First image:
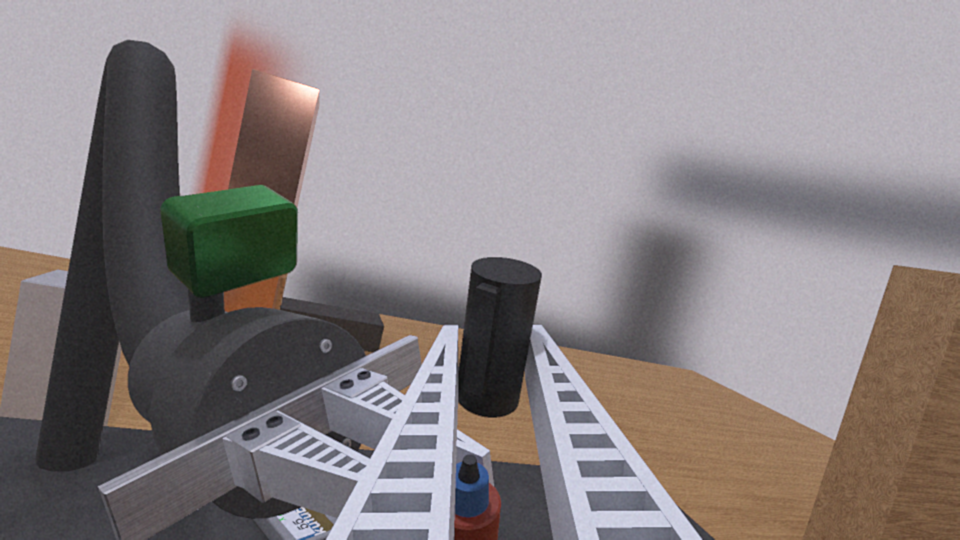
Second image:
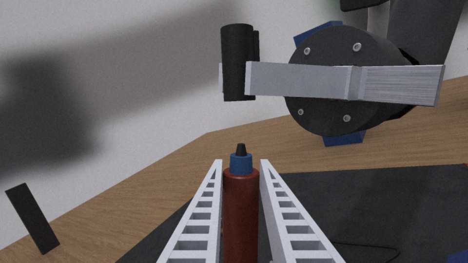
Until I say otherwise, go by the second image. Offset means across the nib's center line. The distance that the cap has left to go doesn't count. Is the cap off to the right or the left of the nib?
It's off to the left.
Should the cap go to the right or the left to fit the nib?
It should go to the right.
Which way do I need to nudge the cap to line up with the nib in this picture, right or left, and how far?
Right, 0.9 mm
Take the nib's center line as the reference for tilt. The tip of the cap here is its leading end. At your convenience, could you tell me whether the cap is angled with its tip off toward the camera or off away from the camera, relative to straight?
Toward
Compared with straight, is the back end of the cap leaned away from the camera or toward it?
Away from the camera
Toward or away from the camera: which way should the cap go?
Toward the camera
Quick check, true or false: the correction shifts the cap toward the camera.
True
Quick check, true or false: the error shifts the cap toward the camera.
False
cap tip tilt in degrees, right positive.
3
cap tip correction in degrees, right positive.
-3
